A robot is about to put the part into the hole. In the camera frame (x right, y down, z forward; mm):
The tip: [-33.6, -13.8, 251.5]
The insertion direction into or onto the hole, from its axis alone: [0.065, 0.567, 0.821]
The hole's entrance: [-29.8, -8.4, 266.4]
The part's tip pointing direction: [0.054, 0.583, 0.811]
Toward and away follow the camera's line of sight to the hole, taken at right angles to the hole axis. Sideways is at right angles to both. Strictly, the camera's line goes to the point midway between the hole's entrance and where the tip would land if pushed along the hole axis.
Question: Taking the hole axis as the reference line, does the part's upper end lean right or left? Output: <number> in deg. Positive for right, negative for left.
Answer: 1

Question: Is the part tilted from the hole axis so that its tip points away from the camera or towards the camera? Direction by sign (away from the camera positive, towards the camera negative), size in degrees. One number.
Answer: -1

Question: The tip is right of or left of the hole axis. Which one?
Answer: Left

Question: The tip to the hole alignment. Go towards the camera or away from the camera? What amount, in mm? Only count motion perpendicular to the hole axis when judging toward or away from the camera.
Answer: Away, 3 mm
